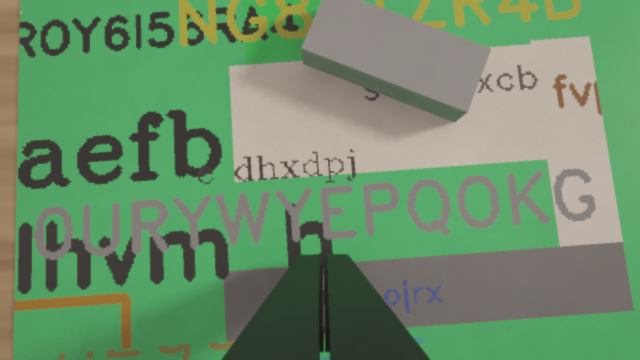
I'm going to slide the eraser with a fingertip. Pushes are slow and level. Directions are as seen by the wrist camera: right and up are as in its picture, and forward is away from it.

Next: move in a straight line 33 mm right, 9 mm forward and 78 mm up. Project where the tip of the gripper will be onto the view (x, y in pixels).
(428, 7)

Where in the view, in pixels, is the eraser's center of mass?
(392, 56)

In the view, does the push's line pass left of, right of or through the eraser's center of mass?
Right of it

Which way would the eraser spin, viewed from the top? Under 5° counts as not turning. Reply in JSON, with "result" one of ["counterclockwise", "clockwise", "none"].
{"result": "counterclockwise"}

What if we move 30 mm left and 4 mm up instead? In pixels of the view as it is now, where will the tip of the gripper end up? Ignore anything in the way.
(219, 246)
